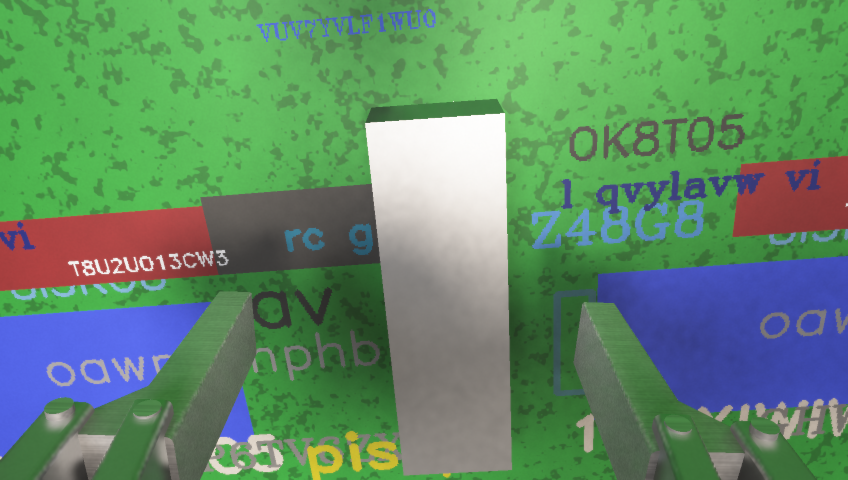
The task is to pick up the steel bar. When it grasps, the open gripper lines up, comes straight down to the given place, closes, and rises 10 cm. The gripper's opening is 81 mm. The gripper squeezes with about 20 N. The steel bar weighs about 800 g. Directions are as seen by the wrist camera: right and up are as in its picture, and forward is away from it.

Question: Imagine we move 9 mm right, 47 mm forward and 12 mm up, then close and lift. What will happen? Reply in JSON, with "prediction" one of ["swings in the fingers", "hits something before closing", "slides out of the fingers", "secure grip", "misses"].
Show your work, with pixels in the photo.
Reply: Open fingertips: (320, 267) and (570, 275)
Their height above the table: 9 mm
Way in: clear.
The fingers overlap it by 12 mm from their tips.
Width at the pads: 39 mm
Once gripped, the pads press on it about 5° from head-on.
Weight: about 800 g
Center of mass: (446, 301), 11 mm horizontally from the middle of where it's gripped
The pads can hold that.
Answer: {"prediction": "secure grip"}
